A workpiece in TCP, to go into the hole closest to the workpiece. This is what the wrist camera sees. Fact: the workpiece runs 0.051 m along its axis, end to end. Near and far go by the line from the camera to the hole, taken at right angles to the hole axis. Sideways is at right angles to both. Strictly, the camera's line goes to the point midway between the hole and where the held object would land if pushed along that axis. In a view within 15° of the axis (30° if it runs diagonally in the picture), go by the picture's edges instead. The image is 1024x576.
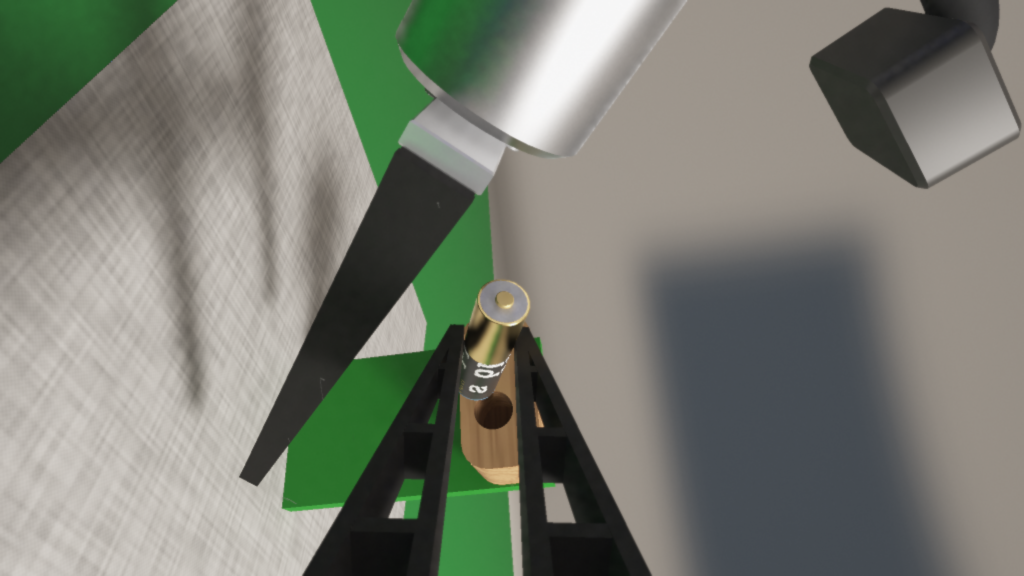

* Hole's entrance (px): (493, 410)
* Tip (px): (475, 380)
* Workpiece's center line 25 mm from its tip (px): (488, 345)
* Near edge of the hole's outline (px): (503, 426)
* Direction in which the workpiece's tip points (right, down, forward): [-0.19, 0.54, 0.82]
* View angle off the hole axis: 19.5 deg
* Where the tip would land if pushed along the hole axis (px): (492, 409)
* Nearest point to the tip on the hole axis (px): (476, 380)
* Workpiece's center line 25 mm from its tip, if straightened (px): (458, 352)
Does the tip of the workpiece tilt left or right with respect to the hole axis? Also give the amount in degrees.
19.9 deg left
